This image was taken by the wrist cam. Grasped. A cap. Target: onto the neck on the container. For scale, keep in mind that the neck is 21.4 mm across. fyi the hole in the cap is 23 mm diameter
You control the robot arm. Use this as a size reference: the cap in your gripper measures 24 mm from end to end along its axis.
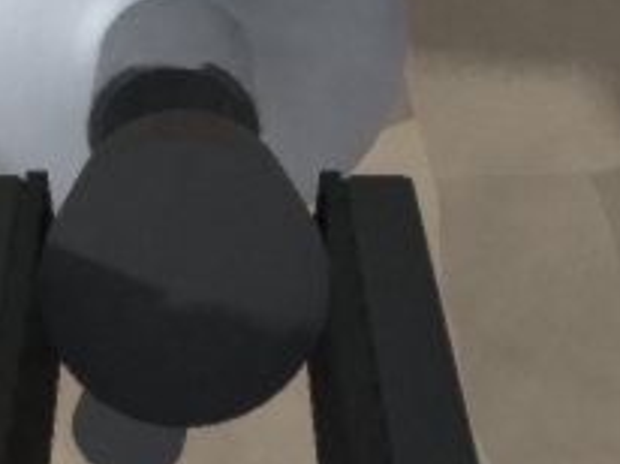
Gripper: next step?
Swing the cap's tail end 21 degrees further from the camera, pivoting on its leading end. Shift the cap 1.1 mm to the left and 8.6 mm nearer to the camera. Then slide it straight on.
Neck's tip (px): [174, 133]
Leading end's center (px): [182, 221]
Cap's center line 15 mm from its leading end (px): [183, 257]
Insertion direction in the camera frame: [0.00, -0.39, 0.92]
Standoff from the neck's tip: 5.8 mm
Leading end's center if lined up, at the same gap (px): [173, 158]
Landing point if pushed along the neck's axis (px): [182, 194]
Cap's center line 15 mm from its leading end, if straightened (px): [182, 305]
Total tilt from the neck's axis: 21 degrees
